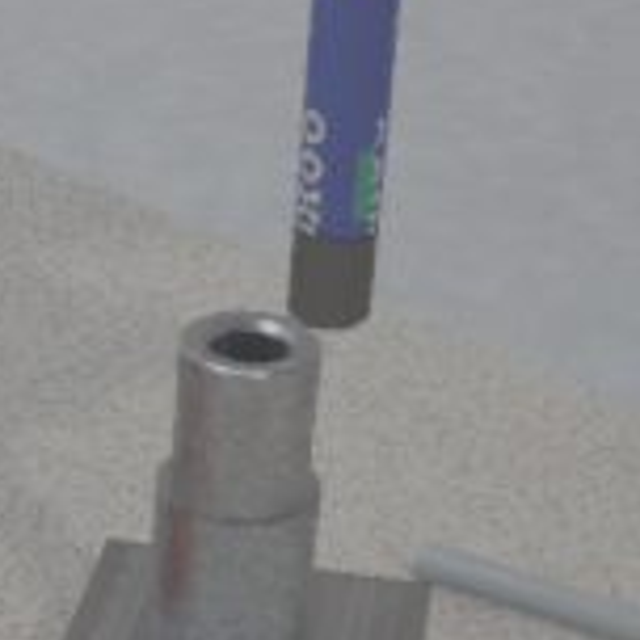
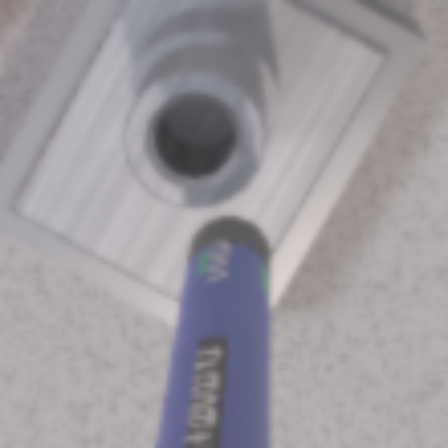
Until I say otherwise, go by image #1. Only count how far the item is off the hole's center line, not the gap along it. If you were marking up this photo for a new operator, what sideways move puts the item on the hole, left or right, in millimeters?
Left, 10.0 mm
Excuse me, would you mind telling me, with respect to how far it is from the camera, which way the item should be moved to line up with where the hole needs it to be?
Farther from the camera
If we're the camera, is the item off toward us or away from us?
toward us
